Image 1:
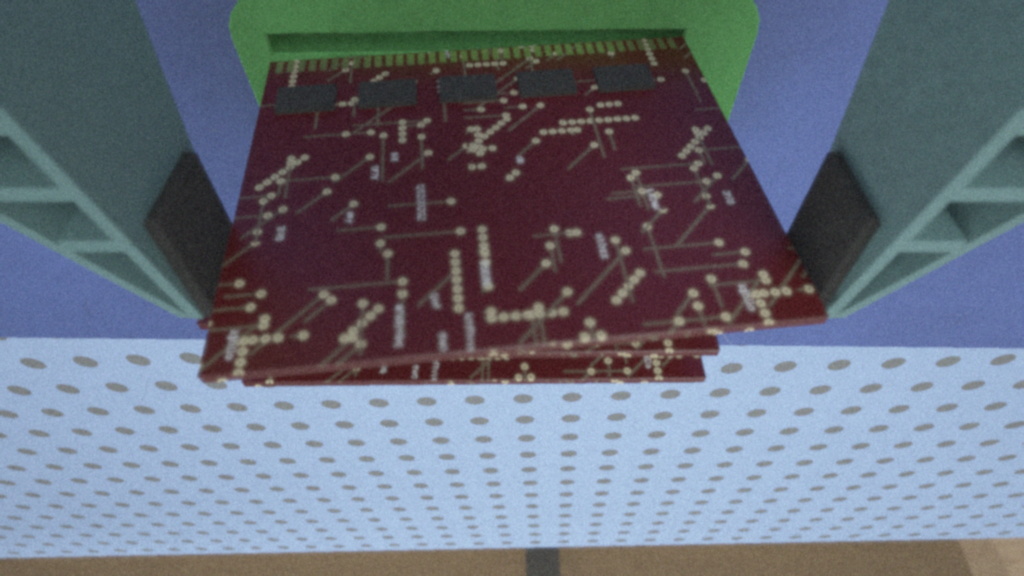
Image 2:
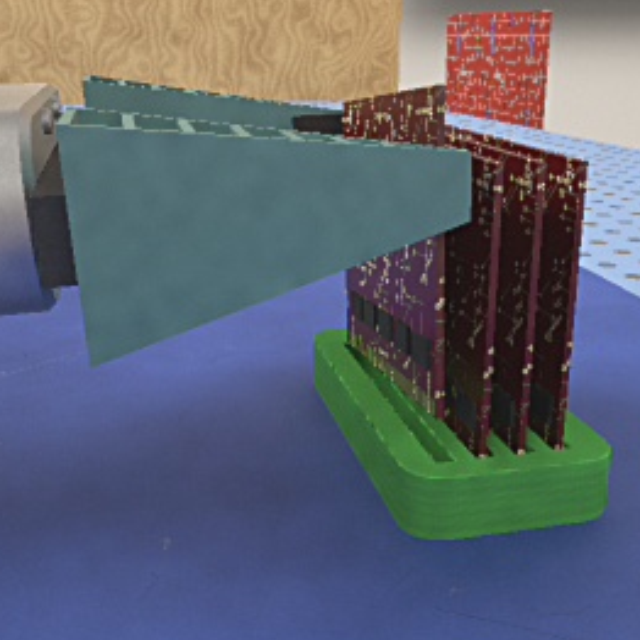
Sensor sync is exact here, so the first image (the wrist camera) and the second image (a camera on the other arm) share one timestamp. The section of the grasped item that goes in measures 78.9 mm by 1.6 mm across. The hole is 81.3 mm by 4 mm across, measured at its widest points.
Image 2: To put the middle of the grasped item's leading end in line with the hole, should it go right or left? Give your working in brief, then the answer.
Leading end at (387, 374), hole at (390, 391)
Gap along the axis ≈ 4.3 mm
Pushed straight in, it lands at (387, 390)
Its miss has a component of 3.2 px left
Scale that way ≈ 4.0 px/mm
Offset = 3.2 / 4.0 = 0.8 mm
Final answer: Right
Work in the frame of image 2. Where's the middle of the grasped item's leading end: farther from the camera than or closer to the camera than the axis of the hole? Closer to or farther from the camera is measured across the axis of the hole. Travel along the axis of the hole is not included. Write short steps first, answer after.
Image 2: leading end at (387, 374), hole at (390, 391)
Image 1: leading end at (481, 52), hole at (475, 42)
Let g be the gap along the axis, d the offset away from image 2's camera, and s the offset to the right in image 2
s ≈ -0.8 mm
In image 2 it looks 4.4 mm out along the axis: 0.93 g + 0.37 d = 4.4
In image 1 it looks 1.2 mm across the axis (right is positive): 0.98 d - 0.18 s = 1.2
Solving: g = 4.3 mm, d = 1.1 mm
Final answer: Farther
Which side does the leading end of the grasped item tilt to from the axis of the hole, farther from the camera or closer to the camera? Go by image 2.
Closer
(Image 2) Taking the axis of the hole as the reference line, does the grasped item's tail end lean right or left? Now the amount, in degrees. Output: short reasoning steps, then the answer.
Leading end at (387, 374)
50 mm back along its center line: (385, 169)
If it were straight, that would be at (390, 170)
The difference has a component of 5.3 px left
At about 4.29 px/mm, that's 5.3 / 4.29 = 1.2 mm
Its tail end leans asin(1.2 / 50) = 1° that way, so its leading end points right
Final answer: Left, 1°
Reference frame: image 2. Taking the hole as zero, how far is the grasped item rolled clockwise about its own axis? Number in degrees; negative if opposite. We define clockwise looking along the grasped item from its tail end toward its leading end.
1
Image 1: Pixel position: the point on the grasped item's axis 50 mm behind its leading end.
(509, 248)
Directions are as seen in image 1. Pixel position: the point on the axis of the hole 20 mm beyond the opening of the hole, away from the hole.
(472, 104)
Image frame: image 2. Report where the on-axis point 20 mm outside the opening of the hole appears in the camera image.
(391, 315)
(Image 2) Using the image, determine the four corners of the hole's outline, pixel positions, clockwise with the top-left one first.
(343, 342), (356, 341), (454, 460), (436, 462)
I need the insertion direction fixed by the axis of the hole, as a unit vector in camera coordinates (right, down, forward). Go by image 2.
[-0.01, 0.94, 0.34]
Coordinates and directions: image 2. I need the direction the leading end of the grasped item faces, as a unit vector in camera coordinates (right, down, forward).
[0.02, 0.97, 0.24]
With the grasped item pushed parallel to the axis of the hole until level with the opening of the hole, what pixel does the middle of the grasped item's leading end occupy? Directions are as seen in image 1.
(482, 39)
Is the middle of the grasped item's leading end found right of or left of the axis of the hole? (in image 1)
Right
